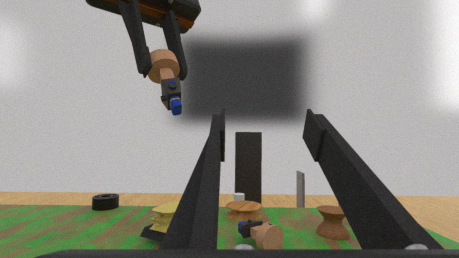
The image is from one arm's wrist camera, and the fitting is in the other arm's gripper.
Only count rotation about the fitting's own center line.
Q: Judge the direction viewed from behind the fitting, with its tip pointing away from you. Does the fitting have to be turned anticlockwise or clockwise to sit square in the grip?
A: anticlockwise

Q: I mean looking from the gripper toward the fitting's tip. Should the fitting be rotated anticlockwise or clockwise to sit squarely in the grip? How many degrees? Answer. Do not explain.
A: anticlockwise, 24 deg

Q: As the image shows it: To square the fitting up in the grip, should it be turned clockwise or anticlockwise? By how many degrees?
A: clockwise, 24 deg

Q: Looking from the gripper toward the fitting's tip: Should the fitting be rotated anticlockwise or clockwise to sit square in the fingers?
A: anticlockwise

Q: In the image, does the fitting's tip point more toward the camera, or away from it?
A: toward
